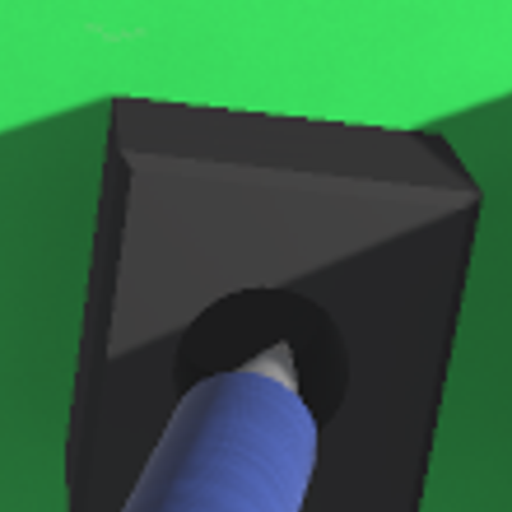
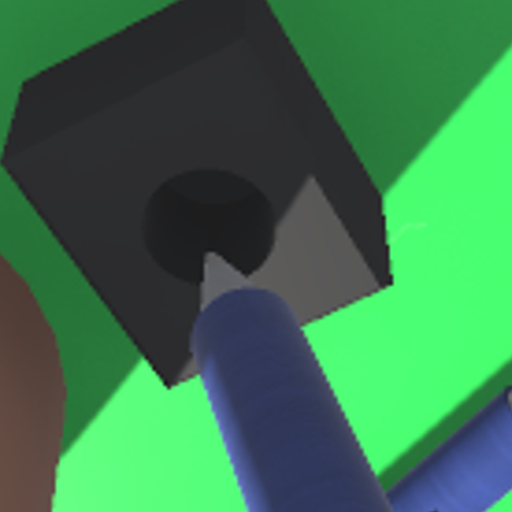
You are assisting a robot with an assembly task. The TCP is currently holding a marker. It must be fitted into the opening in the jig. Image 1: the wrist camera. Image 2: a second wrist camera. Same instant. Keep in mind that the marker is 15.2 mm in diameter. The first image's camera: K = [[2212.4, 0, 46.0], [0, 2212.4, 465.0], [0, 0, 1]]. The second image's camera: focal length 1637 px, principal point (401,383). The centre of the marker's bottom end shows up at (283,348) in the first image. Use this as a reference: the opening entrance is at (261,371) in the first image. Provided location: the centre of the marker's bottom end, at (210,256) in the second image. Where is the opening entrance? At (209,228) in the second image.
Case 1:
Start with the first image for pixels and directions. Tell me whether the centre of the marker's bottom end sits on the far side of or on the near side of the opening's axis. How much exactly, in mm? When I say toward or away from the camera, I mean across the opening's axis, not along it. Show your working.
The first image: leading end at (283,348), opening at (261,371)
The second image: leading end at (210,256), opening at (209,228)
Let g be the gap along the axis, d the offset away from the first image's camera, and s the offset to the right in the first image
s ≈ 3.1 mm
In the first image it looks -1.9 mm out along the axis: 0.35 g + 0.94 d - 0.02 s = -1.9
In the second image it looks 4.1 mm out along the axis: 0.5 g - 0.47 d + 0.73 s = 4.1
Solving: g = 1.4 mm, d = -2.5 mm
=> 2.5 mm to the near side

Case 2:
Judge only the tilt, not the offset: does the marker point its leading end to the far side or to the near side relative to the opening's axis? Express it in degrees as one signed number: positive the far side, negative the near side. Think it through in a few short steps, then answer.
Leading end at (283,348)
30 mm back along its center line: (242,442)
If it were straight, that would be at (312,445)
The difference has a component of 18.6 px to the near side
At about 9.06 px/mm, that's 18.6 / 9.06 = 2.1 mm
Its rear end leans asin(2.1 / 30) = 4° that way, so its leading end points to the far side
=> 4

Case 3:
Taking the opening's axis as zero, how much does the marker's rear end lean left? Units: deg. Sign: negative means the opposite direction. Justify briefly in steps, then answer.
Leading end at (283,348)
30 mm back along its center line: (242,442)
If it were straight, that would be at (312,445)
The difference has a component of 66.0 px left
At about 9.85 px/mm, that's 66.0 / 9.85 = 6.7 mm
Its rear end leans asin(6.7 / 30) = 13° that way, so its leading end points right
=> 13
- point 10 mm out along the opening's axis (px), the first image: (269,402)
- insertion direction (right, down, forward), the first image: [0.00, -0.38, 0.93]
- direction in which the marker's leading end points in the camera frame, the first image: [0.23, -0.37, 0.90]
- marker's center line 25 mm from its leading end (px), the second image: (239,324)
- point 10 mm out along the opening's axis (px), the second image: (207,262)
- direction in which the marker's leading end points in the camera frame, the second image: [-0.26, -0.45, 0.86]
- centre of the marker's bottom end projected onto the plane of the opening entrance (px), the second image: (210,251)
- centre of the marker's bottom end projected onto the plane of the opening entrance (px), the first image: (281,344)

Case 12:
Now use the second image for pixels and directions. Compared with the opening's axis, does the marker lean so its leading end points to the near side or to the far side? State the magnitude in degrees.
9 degrees to the far side

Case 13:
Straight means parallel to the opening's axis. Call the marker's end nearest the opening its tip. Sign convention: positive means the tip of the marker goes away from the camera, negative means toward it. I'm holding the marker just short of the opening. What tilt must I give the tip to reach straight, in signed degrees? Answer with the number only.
-9
